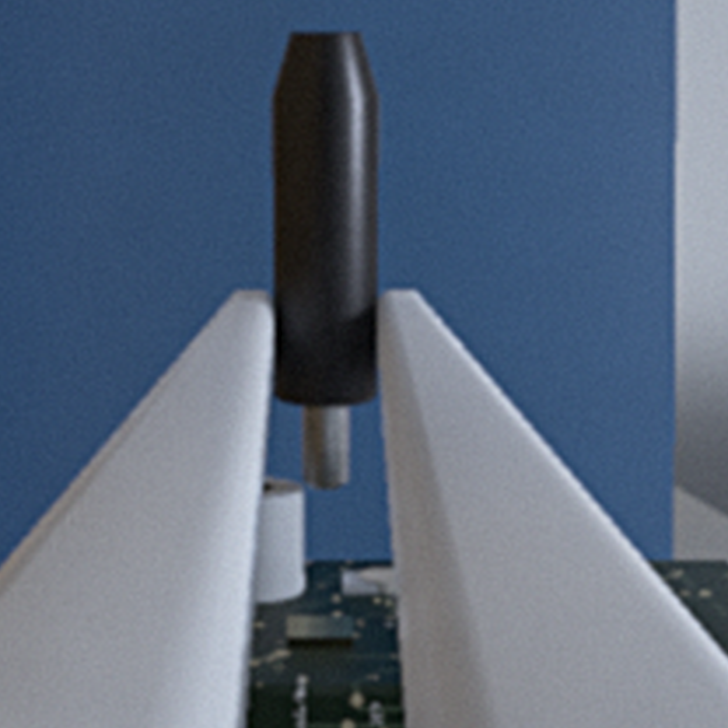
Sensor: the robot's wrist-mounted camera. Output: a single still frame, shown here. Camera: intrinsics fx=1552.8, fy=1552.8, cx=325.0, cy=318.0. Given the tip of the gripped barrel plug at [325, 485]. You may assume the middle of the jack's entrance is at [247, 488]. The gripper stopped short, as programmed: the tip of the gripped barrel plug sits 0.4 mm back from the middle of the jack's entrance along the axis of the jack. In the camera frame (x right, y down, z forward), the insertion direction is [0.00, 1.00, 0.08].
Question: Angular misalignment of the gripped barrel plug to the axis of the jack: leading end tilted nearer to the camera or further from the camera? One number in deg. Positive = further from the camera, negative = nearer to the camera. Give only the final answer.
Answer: 7
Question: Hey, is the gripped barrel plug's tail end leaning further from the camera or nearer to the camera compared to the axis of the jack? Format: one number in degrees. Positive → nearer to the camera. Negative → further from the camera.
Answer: 7
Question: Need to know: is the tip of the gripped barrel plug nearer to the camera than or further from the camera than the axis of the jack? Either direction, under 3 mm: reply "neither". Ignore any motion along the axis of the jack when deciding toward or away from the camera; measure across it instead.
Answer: neither
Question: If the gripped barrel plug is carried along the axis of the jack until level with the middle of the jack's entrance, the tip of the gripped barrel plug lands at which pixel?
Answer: [325, 488]
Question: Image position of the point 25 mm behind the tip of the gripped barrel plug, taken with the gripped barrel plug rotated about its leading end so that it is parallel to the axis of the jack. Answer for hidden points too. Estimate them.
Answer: [325, 272]
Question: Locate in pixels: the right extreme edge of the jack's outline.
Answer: [272, 487]
